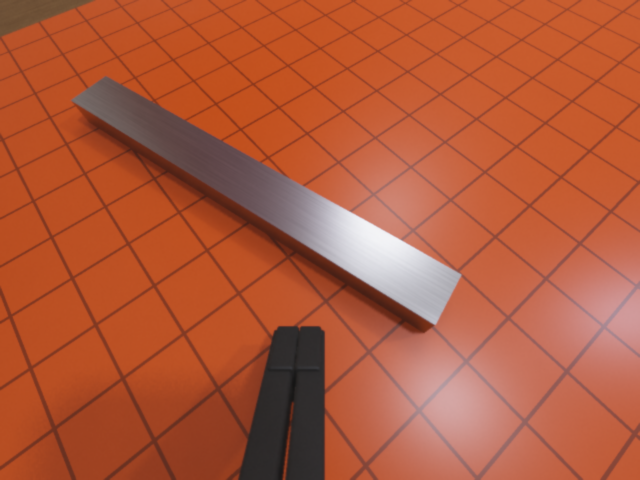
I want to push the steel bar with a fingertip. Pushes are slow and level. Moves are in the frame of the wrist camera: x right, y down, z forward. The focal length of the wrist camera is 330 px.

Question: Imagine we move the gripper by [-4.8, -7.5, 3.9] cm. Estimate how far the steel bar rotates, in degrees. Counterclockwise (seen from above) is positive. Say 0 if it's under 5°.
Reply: 0
